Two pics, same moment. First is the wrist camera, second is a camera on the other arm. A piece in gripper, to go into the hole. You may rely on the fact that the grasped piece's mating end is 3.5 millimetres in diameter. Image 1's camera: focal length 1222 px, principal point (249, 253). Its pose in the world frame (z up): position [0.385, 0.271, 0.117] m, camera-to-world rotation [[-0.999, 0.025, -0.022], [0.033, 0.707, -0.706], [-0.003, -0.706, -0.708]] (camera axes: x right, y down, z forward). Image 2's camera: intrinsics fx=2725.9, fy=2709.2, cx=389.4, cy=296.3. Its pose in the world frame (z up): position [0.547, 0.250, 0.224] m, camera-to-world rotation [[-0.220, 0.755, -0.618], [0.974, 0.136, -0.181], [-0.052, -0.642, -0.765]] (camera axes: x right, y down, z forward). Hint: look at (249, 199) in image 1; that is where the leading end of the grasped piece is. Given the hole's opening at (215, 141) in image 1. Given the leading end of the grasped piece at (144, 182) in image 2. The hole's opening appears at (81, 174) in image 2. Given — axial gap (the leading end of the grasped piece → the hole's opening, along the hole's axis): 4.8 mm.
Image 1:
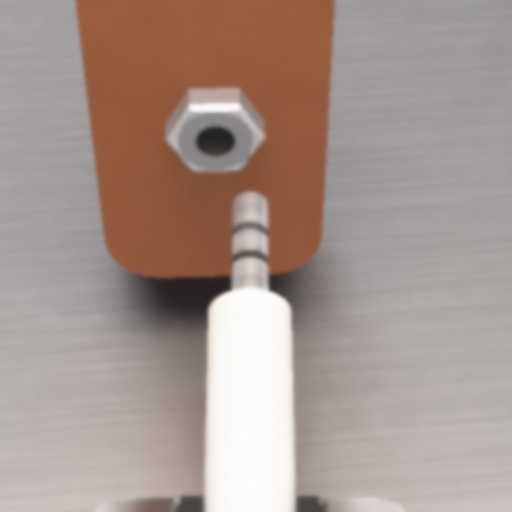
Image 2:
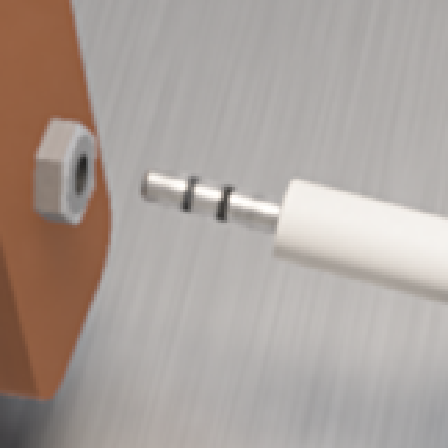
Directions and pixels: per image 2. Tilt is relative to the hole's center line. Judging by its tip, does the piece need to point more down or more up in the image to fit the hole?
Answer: down
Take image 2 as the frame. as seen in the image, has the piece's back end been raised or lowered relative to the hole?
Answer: it's been lowered.
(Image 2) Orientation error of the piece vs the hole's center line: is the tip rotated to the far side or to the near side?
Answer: Near side
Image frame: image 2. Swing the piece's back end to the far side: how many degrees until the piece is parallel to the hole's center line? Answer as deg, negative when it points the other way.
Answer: -5
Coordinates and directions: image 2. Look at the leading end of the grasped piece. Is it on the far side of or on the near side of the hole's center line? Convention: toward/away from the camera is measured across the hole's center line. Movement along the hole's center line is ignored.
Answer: Far side
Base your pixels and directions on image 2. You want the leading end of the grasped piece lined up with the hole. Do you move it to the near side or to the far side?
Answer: Near side
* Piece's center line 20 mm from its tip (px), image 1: (249, 367)
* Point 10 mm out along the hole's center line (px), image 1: (216, 207)
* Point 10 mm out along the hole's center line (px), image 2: (182, 188)
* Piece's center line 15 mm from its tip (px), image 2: (294, 221)
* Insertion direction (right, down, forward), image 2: [-0.97, -0.14, 0.18]
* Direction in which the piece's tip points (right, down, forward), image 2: [-0.96, -0.26, 0.08]
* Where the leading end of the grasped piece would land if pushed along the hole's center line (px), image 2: (96, 175)
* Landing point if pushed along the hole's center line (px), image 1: (248, 168)
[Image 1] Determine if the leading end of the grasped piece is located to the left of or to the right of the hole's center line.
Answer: Right
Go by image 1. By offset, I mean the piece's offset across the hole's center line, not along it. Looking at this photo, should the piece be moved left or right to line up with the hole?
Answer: It should be moved left.
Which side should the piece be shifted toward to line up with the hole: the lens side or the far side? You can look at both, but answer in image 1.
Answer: the lens side
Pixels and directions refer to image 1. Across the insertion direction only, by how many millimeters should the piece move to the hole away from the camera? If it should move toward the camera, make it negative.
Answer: -3.9 mm
